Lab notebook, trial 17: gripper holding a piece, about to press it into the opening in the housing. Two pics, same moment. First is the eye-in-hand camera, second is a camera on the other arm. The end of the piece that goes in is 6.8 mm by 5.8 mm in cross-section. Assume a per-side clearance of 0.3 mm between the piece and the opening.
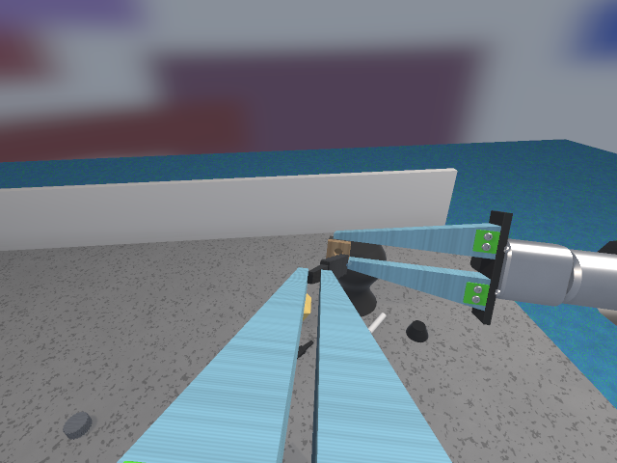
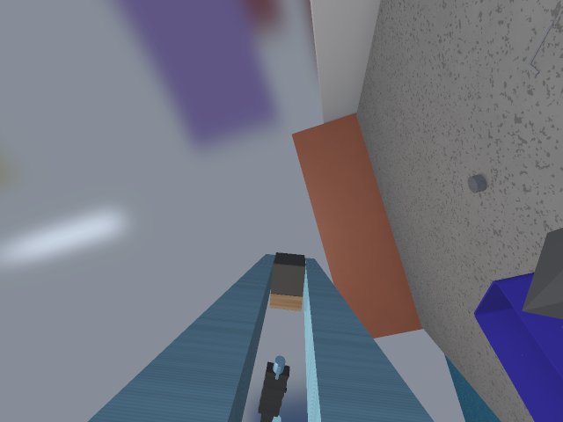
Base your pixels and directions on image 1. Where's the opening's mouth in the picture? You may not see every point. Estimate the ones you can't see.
(338, 252)
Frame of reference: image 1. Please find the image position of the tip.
(346, 262)
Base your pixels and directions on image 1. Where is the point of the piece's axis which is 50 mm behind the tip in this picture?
(320, 273)
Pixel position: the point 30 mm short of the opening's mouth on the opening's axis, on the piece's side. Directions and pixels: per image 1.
(336, 261)
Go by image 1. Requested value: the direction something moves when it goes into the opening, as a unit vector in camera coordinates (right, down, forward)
[0.13, -0.13, 0.98]
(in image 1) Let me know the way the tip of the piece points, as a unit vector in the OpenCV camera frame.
[0.38, 0.00, 0.93]
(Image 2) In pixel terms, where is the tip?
(280, 360)
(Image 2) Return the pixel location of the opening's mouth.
(286, 301)
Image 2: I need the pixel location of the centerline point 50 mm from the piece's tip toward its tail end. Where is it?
(267, 414)
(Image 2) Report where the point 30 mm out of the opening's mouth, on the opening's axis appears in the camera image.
(281, 351)
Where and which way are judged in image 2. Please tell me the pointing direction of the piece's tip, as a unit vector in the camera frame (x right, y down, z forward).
[0.16, -0.90, -0.41]
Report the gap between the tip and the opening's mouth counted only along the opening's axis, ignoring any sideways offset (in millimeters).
30.5 mm
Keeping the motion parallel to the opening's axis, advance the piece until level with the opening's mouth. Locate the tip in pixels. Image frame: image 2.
(284, 307)
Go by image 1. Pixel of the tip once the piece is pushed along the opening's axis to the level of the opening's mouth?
(346, 252)
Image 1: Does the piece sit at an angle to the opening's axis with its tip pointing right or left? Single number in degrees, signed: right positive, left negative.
15
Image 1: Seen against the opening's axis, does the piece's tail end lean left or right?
left
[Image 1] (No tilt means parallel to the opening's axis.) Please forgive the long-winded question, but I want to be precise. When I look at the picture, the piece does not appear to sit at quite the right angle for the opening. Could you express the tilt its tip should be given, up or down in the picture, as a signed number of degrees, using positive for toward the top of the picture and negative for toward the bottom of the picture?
+7°
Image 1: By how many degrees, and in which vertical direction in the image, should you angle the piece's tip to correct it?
7° up
